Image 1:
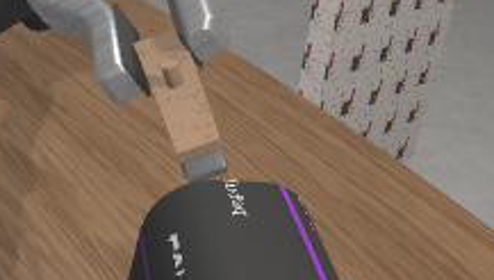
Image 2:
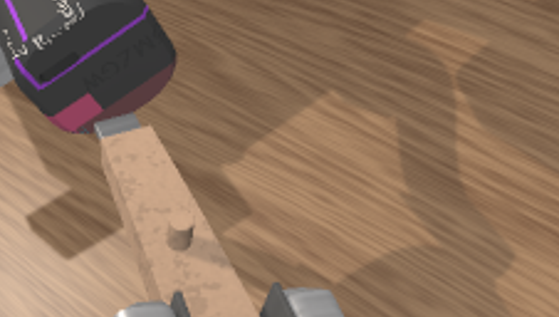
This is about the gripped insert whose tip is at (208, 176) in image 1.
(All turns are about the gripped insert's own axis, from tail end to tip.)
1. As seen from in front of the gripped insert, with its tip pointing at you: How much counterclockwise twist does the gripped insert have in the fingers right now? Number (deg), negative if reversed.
-12
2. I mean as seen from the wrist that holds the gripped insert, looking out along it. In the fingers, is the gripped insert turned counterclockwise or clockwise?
counterclockwise
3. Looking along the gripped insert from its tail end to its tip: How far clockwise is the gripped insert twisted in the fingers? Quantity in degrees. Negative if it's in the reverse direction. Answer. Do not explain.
-12
